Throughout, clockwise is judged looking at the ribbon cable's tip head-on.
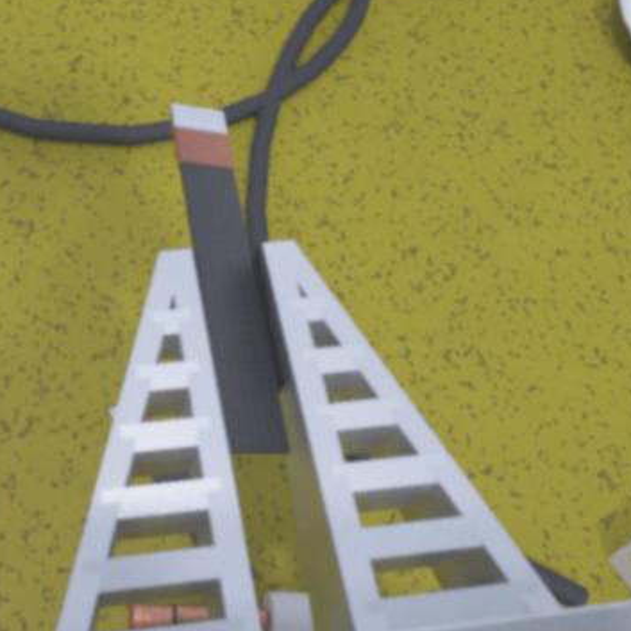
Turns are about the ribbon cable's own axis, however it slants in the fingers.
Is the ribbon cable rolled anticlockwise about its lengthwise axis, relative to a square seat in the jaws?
yes

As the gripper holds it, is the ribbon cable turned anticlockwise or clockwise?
anticlockwise
